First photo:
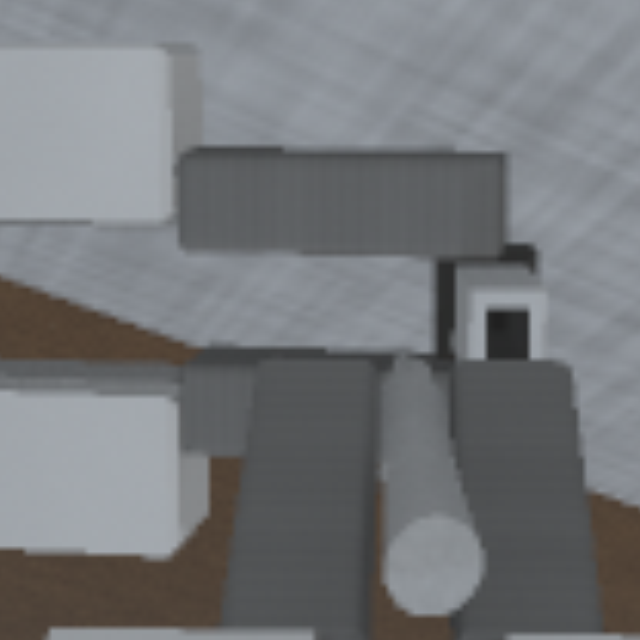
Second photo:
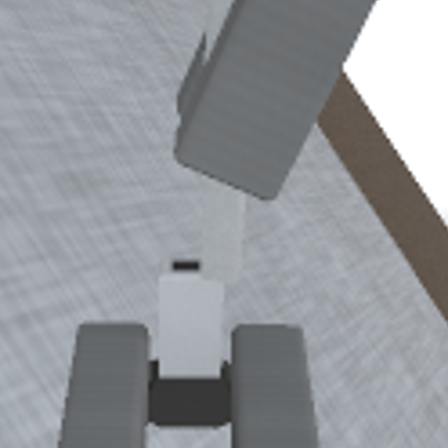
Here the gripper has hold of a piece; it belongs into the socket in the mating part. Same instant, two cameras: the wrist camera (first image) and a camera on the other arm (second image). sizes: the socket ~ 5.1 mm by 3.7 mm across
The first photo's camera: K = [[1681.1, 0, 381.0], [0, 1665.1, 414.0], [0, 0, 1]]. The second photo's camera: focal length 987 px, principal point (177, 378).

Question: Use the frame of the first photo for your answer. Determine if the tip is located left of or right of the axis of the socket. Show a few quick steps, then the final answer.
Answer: Tip at (405, 377), socket at (508, 334)
Gap along the axis ≈ 2.3 mm
Pushed straight in, it lands at (403, 372)
Its miss has a component of 104.2 px left
Scale that way ≈ 10.18 px/mm
Offset = 104.2 / 10.18 = 10.2 mm
Answer: Left
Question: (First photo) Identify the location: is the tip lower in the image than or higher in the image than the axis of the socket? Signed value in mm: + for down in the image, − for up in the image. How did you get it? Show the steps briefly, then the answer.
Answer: Tip at (405, 377), socket at (508, 334)
Gap along the axis ≈ 2.3 mm
Pushed straight in, it lands at (403, 372)
Its miss has a component of 37.5 px down in the image
Scale that way ≈ 9.93 px/mm
Offset = 37.5 / 9.93 = 3.8 mm
Answer: 3.8
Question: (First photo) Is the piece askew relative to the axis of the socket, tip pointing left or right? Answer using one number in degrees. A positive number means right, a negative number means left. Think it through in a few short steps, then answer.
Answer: Tip at (405, 377)
50 mm back along its center line: (430, 545)
If it were straight, that would be at (455, 531)
The difference has a component of 25.0 px left
At about 14.7 px/mm, that's 25.0 / 14.7 = 1.7 mm
Its back end leans asin(1.7 / 50) = 2° that way, so its tip points right
Answer: 2
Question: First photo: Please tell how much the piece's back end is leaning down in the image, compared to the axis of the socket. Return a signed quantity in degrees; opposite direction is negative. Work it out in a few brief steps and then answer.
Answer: Tip at (405, 377)
50 mm back along its center line: (430, 545)
If it were straight, that would be at (455, 531)
The difference has a component of 13.7 px down in the image
At about 13.96 px/mm, that's 13.7 / 13.96 = 1.0 mm
Its back end leans asin(1.0 / 50) = 1° that way, so its tip points up in the image
Answer: 1
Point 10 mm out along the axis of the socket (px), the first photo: (521, 354)
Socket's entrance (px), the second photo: (191, 266)
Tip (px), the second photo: (220, 277)
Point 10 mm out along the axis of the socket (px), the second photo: (192, 196)
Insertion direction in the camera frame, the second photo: [-0.01, 0.89, 0.45]
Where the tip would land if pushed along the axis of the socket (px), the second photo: (220, 294)
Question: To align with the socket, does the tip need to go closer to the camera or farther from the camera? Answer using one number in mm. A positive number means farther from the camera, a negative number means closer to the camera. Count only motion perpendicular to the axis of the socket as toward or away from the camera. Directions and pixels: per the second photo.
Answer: 10.1
